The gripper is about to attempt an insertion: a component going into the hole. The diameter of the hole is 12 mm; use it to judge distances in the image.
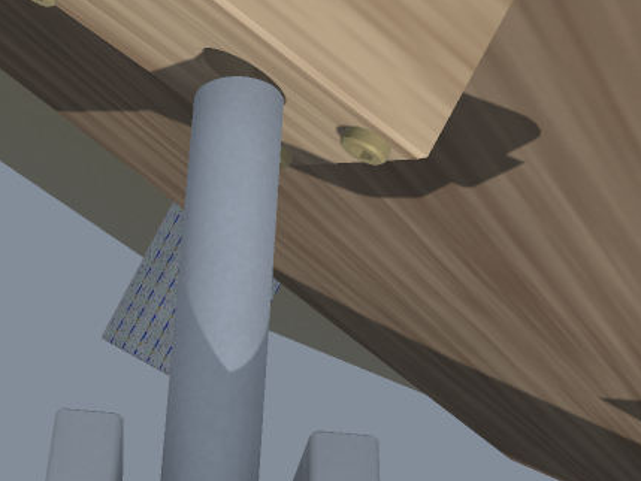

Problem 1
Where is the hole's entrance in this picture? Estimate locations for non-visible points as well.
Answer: (239, 78)
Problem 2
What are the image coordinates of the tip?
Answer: (238, 102)
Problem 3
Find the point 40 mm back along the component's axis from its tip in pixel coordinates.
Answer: (215, 400)
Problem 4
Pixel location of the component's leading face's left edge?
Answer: (195, 94)
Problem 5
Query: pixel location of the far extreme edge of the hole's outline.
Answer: (233, 91)
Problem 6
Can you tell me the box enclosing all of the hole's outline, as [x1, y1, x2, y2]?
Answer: [199, 51, 280, 104]
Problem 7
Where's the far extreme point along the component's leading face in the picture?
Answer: (231, 125)
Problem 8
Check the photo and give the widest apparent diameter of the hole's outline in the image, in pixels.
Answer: 92 px
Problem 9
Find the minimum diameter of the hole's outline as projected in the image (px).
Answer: 31 px
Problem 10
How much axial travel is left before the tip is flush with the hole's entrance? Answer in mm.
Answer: 2.8 mm
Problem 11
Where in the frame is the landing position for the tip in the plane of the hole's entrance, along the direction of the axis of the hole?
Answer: (249, 83)
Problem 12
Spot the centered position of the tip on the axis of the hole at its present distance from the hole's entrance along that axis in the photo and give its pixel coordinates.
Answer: (229, 98)
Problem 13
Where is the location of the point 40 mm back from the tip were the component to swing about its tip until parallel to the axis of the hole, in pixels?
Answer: (94, 373)
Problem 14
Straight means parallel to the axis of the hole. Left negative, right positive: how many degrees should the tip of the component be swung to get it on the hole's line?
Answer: 21°
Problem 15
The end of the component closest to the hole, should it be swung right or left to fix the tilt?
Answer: It should be swung right.
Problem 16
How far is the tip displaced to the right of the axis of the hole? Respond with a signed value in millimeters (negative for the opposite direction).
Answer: +1.3
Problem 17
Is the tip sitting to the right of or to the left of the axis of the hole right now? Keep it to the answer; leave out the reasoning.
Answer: Right
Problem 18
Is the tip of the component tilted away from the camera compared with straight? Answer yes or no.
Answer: yes
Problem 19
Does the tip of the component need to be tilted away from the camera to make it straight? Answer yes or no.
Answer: no
